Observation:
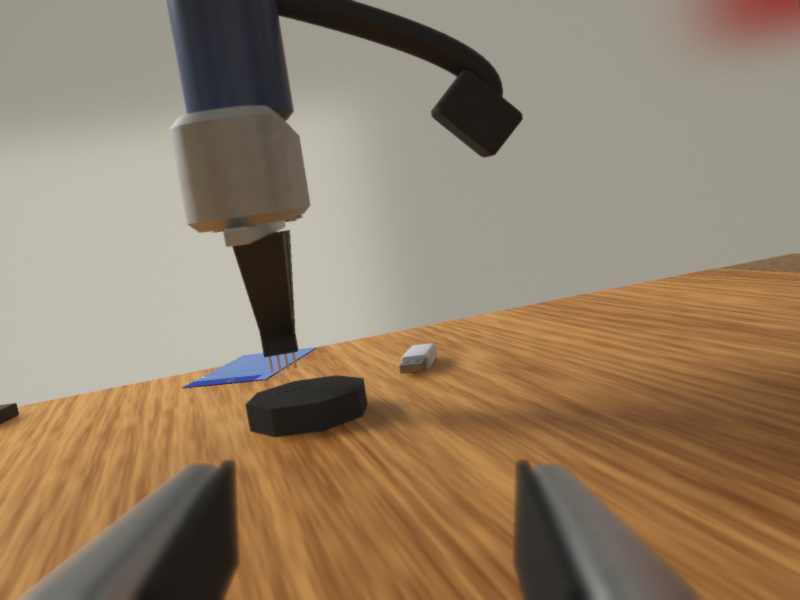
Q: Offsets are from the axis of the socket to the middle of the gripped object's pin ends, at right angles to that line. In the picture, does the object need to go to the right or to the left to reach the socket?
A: It needs to go to the right.

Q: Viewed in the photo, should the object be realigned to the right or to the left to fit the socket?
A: Right
